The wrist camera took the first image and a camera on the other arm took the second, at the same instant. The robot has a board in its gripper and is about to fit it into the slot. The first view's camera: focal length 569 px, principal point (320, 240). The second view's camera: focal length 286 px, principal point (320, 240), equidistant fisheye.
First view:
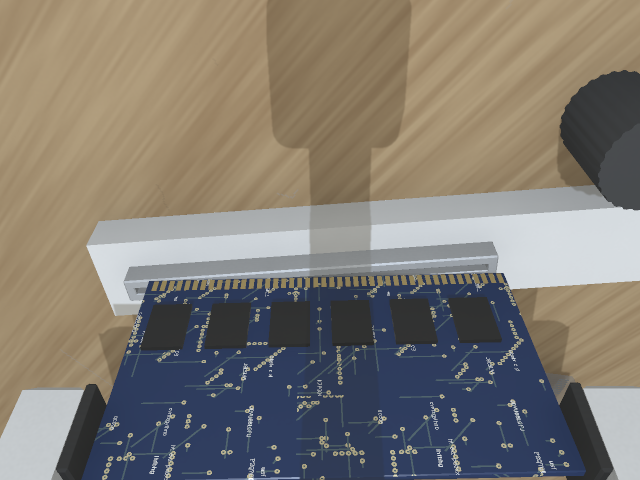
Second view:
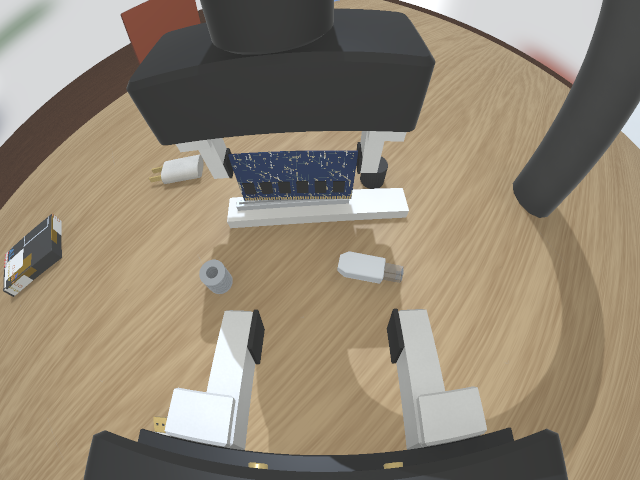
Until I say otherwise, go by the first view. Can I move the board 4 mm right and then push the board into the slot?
Not yet. That move goes the wrong way. Roll the board 3.4 degrees counterclockwise, as seen from its back end. Move the board 4 mm left. Then slide it straight in.
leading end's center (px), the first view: (326, 278)
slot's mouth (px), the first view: (309, 279)
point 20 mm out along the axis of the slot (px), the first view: (309, 338)
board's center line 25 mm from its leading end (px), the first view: (329, 354)
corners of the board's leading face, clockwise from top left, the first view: (158, 280), (494, 272), (493, 277), (159, 285)
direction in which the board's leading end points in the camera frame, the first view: [-0.01, -0.60, 0.80]
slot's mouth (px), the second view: (292, 199)
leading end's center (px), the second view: (297, 198)
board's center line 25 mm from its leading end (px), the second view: (294, 179)
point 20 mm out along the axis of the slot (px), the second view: (289, 183)
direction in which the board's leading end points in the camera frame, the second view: [0.00, 0.47, 0.88]
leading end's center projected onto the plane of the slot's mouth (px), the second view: (297, 198)
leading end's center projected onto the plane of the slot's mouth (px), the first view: (326, 278)

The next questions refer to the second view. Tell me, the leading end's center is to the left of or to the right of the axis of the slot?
right

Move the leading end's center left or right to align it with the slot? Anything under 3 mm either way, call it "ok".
left
